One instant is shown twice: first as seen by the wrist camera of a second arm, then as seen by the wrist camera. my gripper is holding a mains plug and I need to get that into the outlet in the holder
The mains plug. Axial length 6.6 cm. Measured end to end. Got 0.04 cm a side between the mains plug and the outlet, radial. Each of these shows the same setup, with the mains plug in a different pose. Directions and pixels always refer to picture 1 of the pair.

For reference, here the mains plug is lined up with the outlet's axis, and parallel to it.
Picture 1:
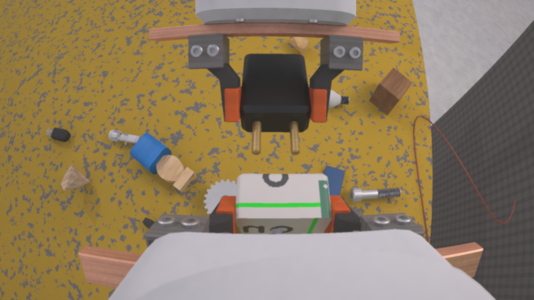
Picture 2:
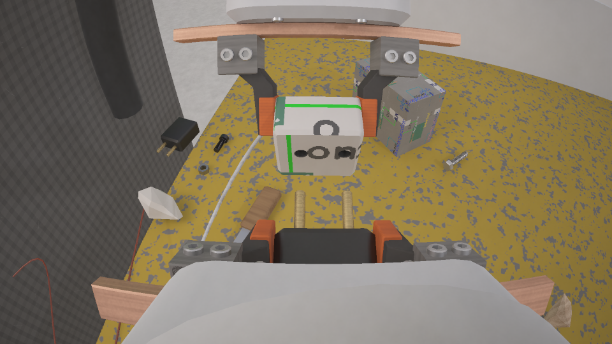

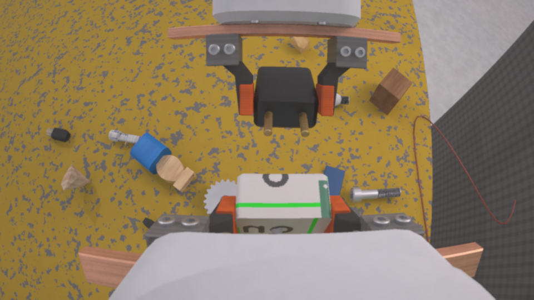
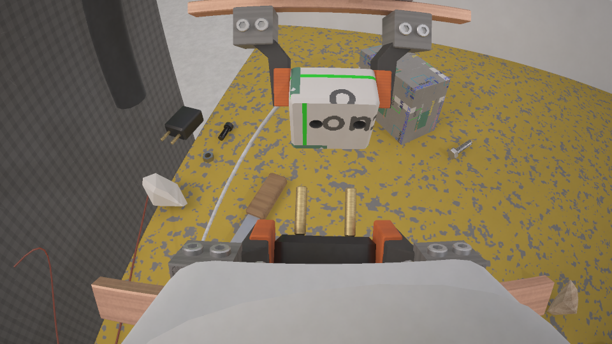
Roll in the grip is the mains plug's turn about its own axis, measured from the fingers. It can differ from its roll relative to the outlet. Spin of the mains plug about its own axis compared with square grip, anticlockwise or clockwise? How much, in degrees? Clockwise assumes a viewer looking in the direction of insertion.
anticlockwise, 0.3°
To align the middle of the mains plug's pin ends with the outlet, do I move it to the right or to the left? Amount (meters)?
left, 0.0056 m
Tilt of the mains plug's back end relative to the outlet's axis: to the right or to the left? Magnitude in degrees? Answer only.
right, 0.5°
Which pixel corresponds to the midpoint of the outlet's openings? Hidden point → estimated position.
(276, 188)
